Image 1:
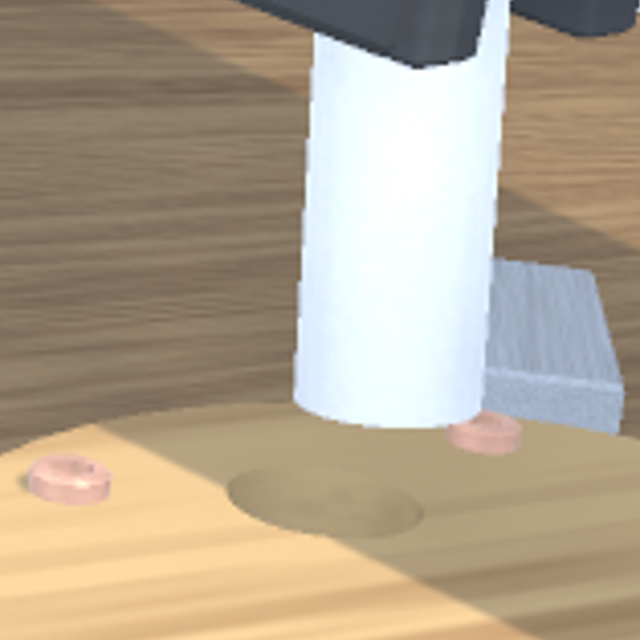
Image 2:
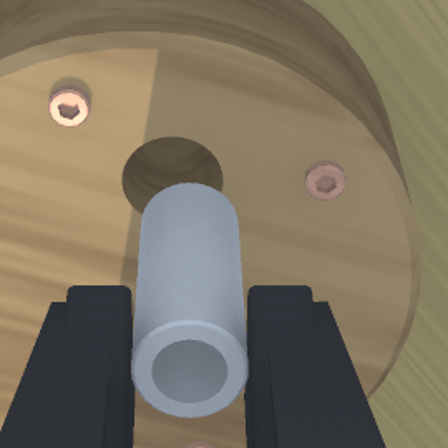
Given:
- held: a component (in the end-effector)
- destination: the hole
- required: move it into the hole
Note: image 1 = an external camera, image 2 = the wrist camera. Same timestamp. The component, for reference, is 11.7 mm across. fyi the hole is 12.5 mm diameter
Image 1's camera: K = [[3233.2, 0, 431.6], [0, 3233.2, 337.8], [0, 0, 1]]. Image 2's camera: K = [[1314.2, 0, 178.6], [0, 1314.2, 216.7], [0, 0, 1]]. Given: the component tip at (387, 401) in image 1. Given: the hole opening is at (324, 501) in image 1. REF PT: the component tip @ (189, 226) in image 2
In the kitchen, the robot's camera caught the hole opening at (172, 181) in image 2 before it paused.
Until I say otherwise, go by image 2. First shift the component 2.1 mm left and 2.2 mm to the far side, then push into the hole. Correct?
Not yet. That move goes the wrong way. Tilt the component's tail end 5° to the far side, pivoting on its leading end. Shift the component 2.1 mm left and 2.2 mm to the near side. Then slide it straight in.

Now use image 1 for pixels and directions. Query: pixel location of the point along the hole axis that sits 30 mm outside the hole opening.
(389, 35)

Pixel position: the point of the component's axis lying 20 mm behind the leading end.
(407, 85)

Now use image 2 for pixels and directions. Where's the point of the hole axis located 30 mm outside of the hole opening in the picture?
(169, 329)

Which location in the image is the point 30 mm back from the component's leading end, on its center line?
(189, 367)

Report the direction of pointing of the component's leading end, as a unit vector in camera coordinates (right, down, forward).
[0.01, -0.46, 0.89]

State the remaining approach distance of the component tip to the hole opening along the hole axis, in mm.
6.9 mm

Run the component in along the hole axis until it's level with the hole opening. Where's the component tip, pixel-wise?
(189, 196)

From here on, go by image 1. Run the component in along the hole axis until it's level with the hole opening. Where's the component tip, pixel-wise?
(372, 504)

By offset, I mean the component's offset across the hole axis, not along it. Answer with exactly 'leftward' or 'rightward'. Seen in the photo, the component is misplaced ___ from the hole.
rightward

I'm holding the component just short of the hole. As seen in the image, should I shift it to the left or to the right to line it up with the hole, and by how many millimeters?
To the left, 3.0 mm
